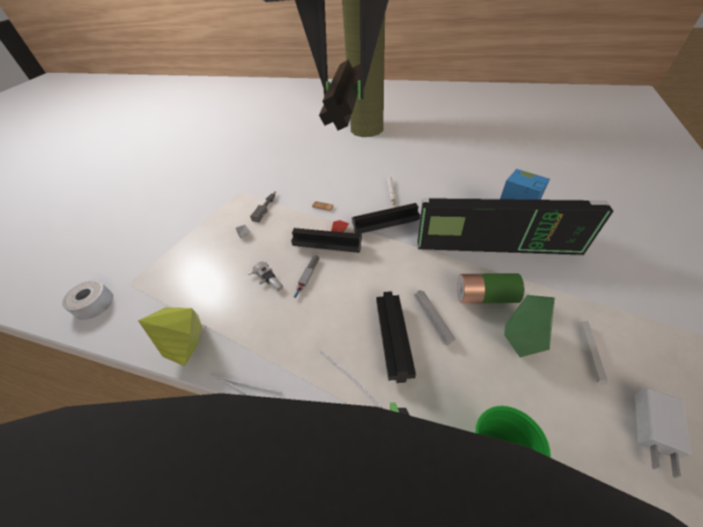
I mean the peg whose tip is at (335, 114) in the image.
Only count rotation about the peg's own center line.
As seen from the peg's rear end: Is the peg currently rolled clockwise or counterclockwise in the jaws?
clockwise
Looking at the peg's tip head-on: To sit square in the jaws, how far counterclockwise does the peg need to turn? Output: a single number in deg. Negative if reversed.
-23
